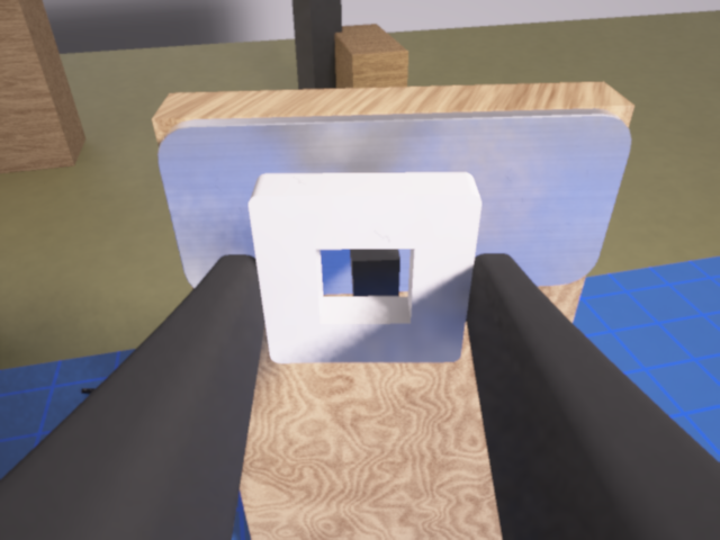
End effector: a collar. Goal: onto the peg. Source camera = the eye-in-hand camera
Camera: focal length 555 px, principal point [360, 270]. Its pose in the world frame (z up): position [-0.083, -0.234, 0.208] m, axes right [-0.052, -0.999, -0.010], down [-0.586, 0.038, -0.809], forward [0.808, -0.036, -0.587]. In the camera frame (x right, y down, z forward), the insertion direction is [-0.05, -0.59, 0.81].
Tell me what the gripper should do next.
Tilt the collar's back end 3 deg right, pivoting on its leading end. Shift the collar 9.3 mm away from the camera. Then slide it straight on.

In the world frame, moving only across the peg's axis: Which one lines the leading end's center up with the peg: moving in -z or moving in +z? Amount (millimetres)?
9.1 mm -z

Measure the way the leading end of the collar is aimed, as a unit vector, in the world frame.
[1.00, -0.06, 0.00]

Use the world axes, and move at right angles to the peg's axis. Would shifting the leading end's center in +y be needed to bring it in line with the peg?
No

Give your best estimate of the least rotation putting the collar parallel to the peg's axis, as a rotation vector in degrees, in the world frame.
[0, 0, 3]

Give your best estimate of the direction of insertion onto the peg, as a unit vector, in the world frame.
[1.00, 0.00, 0.00]
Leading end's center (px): [365, 262]
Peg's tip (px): [376, 279]
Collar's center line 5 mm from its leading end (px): [365, 281]
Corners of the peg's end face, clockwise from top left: [352, 261], [400, 259], [399, 297], [352, 299]
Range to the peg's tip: 9.7 cm
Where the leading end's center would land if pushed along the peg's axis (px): [362, 236]
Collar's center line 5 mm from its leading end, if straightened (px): [367, 281]
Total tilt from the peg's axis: 3 deg
